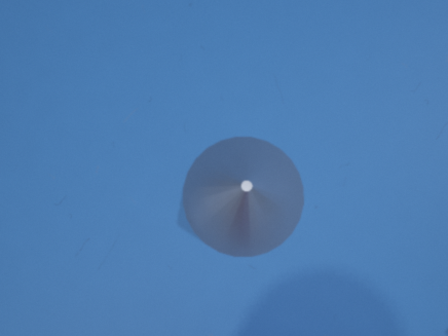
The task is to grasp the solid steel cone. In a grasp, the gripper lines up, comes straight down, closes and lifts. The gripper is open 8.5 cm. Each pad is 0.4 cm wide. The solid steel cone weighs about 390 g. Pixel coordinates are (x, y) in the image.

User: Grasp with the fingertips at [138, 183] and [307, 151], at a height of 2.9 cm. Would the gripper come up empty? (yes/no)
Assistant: yes
